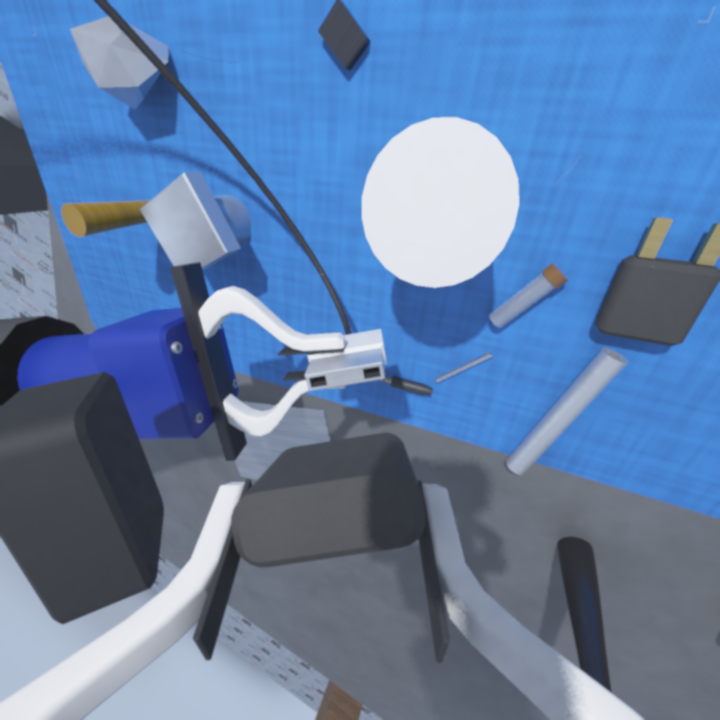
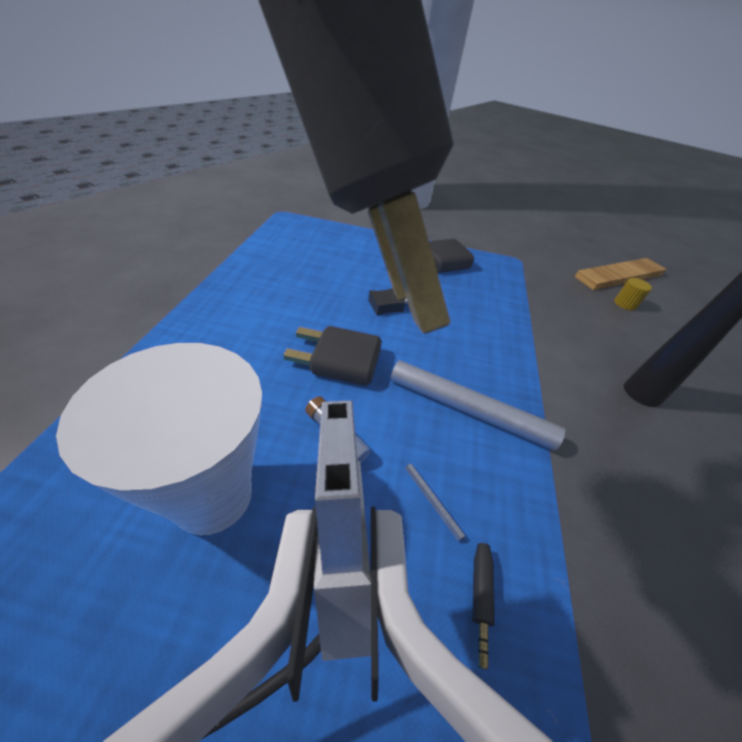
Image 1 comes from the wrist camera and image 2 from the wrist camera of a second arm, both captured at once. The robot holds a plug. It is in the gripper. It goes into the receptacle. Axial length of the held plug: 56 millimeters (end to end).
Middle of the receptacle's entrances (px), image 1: [344, 377]
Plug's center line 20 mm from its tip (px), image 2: [378, 182]
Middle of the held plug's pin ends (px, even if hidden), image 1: [346, 446]
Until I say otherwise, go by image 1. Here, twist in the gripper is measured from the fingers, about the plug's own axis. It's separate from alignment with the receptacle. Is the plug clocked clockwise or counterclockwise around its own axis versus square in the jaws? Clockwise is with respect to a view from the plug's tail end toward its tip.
Counterclockwise
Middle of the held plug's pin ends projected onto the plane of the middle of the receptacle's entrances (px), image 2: [410, 437]
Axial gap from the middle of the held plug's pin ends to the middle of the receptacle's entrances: 26.7 mm
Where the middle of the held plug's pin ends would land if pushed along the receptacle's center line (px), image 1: [349, 409]
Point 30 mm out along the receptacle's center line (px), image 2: [329, 289]
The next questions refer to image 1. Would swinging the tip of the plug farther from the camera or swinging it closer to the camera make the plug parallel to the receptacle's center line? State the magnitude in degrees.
19.1° closer
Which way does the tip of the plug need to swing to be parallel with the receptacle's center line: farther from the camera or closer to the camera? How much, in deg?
19.1° closer
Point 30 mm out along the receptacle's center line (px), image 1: [339, 414]
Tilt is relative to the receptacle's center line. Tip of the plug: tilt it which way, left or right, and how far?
3.2° to the left
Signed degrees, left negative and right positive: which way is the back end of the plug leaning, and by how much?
-3.2°
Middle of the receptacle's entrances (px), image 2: [337, 439]
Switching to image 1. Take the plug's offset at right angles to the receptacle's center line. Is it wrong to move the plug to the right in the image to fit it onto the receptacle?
Yes
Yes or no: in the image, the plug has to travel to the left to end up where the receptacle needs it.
Yes
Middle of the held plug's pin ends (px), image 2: [417, 307]
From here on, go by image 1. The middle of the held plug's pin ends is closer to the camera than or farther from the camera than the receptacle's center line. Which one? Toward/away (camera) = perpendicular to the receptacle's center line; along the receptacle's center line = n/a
Farther
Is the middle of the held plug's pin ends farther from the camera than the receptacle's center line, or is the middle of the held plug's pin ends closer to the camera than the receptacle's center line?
Farther
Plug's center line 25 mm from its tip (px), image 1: [340, 471]
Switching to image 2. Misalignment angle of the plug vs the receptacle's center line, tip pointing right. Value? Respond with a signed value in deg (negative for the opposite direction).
19.3
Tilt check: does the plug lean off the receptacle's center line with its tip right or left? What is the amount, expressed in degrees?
19.3° right
